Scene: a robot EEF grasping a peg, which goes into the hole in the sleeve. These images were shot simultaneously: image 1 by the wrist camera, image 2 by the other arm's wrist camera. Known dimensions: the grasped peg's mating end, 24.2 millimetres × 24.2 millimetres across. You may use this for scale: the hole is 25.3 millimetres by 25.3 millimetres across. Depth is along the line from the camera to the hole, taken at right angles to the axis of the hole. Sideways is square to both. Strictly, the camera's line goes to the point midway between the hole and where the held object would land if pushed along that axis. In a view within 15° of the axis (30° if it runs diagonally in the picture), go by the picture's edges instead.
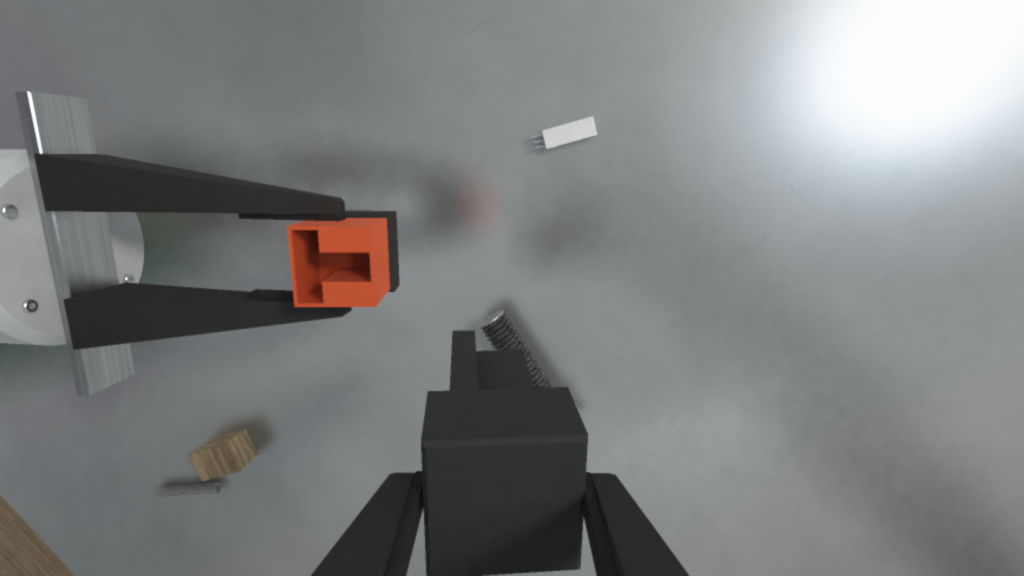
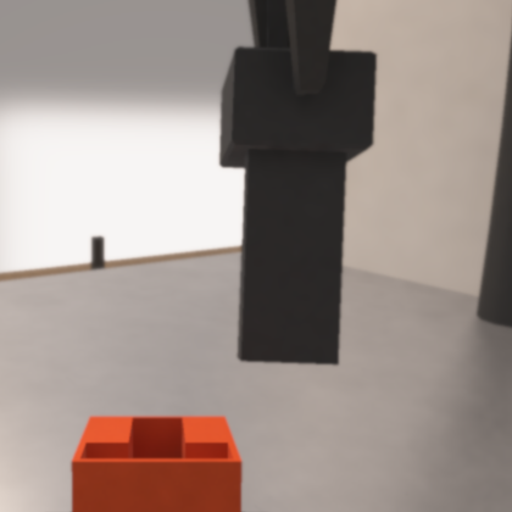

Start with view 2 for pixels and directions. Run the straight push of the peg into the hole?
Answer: No. Swing the peg's back end 3° toward the camera, pivoting on its tip. Move the peg 26.6 mm left and 55.9 mm toward the camera. Then slide it straight in.
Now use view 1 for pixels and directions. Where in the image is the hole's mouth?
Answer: (332, 267)
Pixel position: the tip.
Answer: (488, 362)
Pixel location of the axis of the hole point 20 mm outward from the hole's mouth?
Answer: (312, 280)
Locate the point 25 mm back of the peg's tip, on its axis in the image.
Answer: (492, 396)
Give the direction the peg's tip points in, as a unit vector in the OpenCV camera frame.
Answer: [-0.09, -0.27, 0.96]
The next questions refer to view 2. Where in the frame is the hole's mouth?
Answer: (157, 436)
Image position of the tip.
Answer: (280, 357)
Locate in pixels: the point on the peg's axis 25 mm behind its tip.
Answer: (284, 263)
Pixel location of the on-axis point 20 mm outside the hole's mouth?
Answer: (157, 328)
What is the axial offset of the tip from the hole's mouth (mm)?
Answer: 5.4
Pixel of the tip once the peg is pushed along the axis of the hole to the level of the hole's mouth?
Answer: (280, 377)
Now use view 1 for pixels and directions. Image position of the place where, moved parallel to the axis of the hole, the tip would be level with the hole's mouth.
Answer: (488, 356)
